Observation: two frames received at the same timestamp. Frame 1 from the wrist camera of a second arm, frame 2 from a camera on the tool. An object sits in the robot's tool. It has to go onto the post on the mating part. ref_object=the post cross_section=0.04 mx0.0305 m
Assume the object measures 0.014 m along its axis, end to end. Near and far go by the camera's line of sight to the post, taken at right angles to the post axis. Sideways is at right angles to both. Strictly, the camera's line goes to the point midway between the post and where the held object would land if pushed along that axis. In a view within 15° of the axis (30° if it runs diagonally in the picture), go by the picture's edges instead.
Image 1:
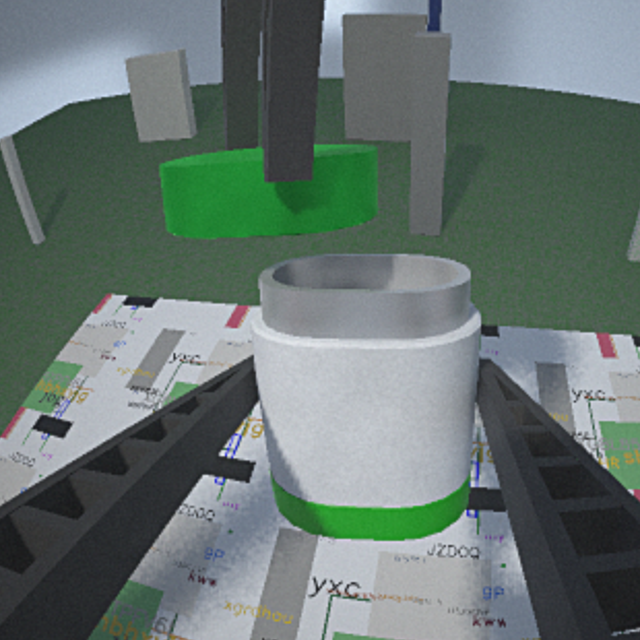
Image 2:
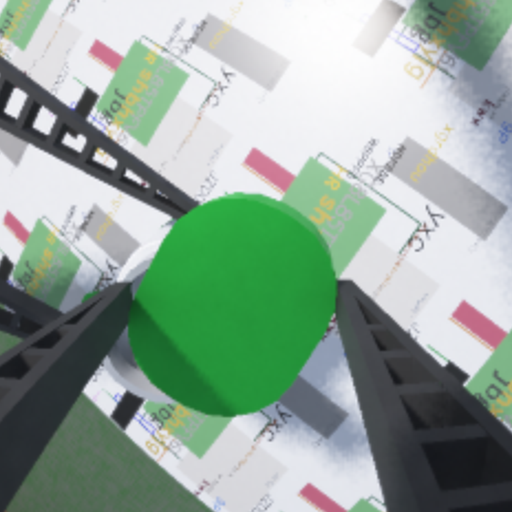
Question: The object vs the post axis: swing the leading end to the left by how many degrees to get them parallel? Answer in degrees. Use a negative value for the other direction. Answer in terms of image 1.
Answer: +1.4

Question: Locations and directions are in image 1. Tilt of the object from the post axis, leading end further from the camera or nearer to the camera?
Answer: further

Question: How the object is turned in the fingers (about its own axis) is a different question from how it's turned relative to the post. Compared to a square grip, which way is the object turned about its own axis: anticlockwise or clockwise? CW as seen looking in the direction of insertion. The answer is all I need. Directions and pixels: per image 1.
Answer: clockwise

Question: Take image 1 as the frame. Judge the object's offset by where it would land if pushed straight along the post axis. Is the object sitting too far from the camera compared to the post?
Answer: Yes

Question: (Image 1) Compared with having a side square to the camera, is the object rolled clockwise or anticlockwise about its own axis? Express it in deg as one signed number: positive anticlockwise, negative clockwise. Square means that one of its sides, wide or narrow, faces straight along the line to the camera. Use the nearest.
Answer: -17.6

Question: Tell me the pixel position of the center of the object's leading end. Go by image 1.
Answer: (271, 215)

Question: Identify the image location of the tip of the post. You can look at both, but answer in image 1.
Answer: (365, 270)

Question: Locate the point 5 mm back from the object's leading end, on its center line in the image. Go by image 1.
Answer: (270, 192)

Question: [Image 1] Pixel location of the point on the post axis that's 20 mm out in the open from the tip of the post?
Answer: (364, 164)

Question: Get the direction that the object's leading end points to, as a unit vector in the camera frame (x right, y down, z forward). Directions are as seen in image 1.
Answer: [0.00, 0.92, 0.39]

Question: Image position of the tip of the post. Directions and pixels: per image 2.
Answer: (164, 334)

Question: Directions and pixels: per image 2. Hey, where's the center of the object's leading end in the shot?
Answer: (237, 295)

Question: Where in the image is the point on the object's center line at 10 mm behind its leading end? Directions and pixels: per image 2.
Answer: (230, 309)

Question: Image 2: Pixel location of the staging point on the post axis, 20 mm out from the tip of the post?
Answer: (145, 370)

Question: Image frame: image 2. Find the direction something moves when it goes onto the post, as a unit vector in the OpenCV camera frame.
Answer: [0.00, -0.20, 0.98]

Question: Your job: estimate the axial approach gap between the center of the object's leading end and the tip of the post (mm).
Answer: 9.4 mm

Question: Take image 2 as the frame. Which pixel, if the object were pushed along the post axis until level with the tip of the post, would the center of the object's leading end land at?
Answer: (240, 282)

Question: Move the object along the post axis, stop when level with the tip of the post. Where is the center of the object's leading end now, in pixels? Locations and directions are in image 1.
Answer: (273, 259)

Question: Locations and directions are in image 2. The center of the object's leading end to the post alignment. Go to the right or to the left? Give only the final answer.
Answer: left

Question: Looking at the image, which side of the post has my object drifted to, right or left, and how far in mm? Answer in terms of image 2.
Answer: Right, 12.3 mm

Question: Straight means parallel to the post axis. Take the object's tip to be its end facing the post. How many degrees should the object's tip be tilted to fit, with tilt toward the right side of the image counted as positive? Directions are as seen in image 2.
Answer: -4.8°

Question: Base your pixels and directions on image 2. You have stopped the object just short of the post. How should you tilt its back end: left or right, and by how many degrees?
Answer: Right, 4.8°
